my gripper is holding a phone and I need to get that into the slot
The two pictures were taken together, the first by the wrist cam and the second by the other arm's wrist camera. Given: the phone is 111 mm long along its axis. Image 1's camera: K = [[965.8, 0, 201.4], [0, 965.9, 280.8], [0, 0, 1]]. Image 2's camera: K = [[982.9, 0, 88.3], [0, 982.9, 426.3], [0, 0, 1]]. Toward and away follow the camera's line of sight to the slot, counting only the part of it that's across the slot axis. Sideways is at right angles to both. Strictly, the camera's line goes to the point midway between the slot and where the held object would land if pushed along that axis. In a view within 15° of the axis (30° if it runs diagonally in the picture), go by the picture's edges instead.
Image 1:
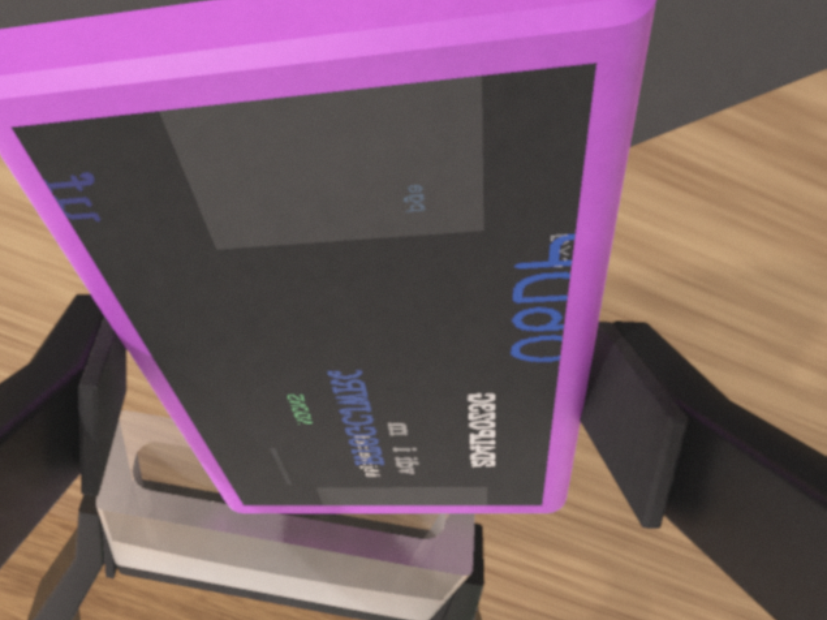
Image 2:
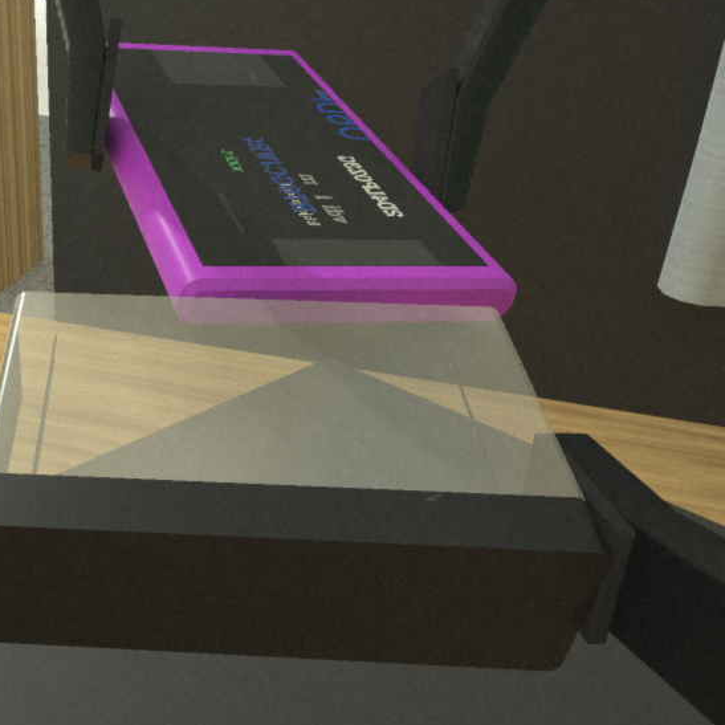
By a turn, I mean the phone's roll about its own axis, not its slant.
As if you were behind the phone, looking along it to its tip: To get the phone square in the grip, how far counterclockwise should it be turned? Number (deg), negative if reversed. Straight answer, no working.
1.1
